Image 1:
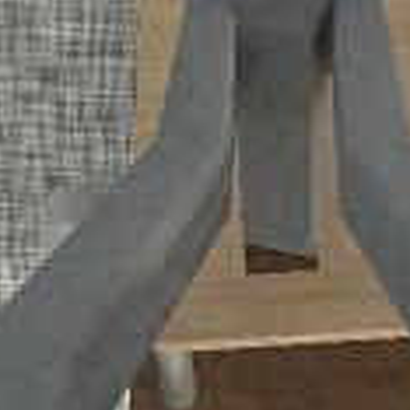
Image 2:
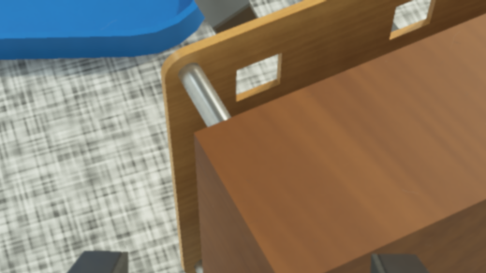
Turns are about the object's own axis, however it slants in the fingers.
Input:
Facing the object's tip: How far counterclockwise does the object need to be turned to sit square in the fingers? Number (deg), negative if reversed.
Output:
-16
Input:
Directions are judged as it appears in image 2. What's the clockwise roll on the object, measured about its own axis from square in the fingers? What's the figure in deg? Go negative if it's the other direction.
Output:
-16
